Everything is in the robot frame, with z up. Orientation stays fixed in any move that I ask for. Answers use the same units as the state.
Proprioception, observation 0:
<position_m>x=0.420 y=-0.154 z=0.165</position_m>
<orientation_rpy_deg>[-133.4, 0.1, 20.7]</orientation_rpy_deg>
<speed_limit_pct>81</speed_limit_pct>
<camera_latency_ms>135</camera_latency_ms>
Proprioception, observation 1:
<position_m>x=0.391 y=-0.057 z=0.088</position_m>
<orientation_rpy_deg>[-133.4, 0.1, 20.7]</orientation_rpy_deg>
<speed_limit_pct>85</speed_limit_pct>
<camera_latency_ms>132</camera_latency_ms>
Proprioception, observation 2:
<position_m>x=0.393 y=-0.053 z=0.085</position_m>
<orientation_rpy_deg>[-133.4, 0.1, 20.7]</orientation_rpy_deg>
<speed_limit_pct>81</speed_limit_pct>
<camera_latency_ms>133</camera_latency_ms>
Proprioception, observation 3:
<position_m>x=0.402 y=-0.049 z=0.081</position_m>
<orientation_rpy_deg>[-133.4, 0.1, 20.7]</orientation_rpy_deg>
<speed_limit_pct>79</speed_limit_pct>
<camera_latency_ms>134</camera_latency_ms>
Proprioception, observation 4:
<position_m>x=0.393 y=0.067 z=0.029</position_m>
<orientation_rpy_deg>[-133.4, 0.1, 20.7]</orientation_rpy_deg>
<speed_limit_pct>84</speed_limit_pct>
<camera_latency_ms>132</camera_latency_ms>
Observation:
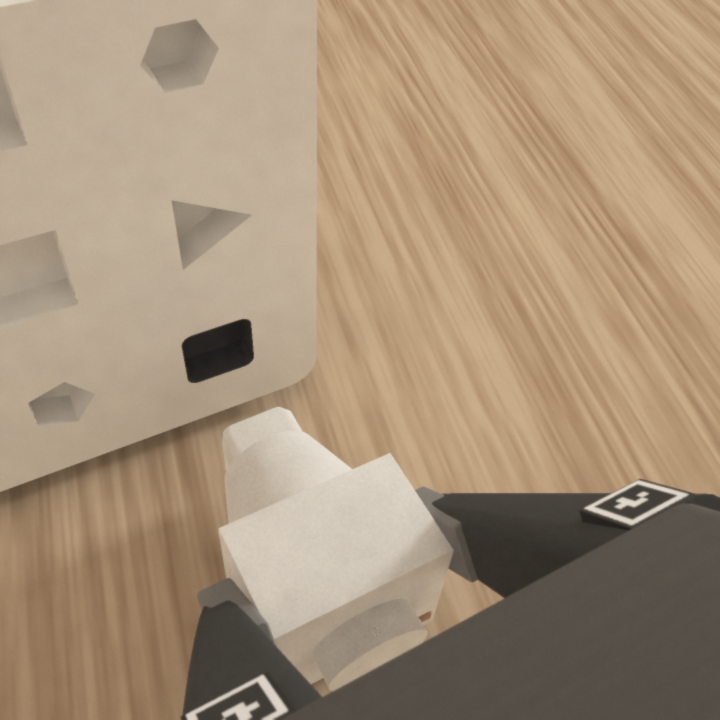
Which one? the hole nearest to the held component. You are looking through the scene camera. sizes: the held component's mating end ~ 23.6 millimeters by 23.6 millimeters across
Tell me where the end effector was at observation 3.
x=0.402 y=-0.049 z=0.081
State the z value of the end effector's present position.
0.029 m
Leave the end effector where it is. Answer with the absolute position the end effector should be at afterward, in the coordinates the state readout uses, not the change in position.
x=0.393 y=0.067 z=0.029
